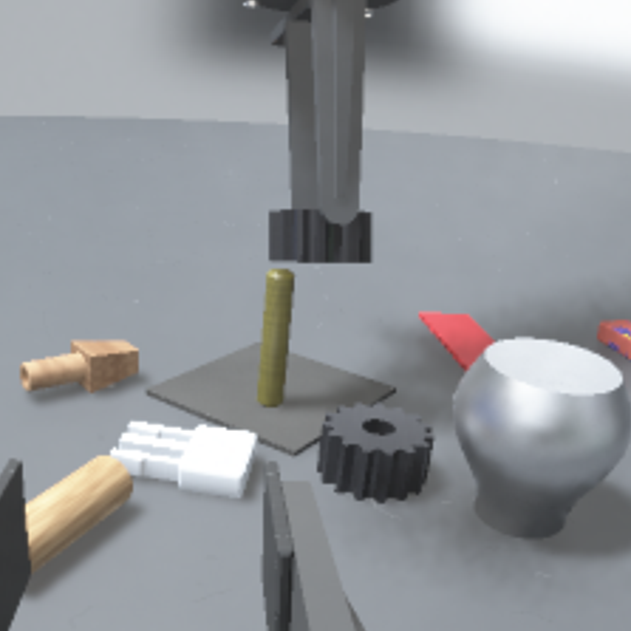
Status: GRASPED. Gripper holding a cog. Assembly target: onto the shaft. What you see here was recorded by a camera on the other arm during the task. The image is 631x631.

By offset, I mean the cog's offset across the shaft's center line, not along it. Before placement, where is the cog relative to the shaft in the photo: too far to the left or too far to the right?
It's too far to the right.

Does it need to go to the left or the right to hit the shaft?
left

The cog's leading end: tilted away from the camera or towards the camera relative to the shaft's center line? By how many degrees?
14° towards

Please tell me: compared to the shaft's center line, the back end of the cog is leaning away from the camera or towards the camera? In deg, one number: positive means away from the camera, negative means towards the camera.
14
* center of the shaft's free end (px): (281, 271)
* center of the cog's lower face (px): (320, 261)
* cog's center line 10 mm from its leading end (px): (320, 231)
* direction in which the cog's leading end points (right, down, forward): [-0.01, 1.00, 0.07]
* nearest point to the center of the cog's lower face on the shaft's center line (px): (282, 258)
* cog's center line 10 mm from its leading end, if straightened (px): (323, 232)
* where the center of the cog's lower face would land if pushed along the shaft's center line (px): (319, 274)
